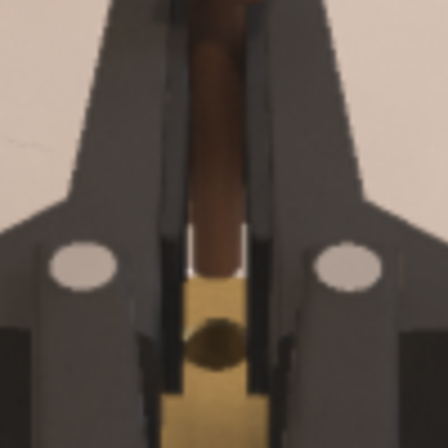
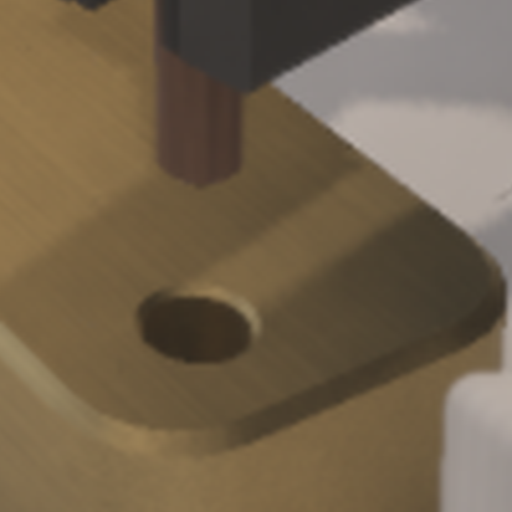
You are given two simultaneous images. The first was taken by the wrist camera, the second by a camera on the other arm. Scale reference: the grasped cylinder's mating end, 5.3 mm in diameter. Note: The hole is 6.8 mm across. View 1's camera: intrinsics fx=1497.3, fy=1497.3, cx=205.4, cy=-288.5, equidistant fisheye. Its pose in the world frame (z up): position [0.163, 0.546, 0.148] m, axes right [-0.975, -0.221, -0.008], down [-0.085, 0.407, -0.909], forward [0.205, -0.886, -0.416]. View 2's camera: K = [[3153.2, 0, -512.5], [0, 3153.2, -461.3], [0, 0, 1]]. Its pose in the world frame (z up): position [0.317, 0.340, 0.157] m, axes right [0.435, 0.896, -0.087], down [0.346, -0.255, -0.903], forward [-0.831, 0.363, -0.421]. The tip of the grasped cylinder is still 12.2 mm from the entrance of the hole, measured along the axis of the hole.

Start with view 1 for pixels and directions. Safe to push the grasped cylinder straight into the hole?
Yes. It's lined up and straight, so push it straight in.
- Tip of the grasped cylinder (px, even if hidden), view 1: [215, 267]
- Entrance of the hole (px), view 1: [216, 344]
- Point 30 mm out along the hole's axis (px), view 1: [215, 137]
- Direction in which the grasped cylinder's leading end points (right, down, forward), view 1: [0.00, 0.91, 0.42]
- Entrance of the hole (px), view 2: [197, 323]
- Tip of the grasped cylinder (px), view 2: [199, 167]
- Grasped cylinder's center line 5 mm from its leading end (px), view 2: [199, 100]
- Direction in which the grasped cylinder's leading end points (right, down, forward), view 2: [0.09, 0.91, 0.42]
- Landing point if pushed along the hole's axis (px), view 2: [197, 323]
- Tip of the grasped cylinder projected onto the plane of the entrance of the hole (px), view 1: [216, 344]
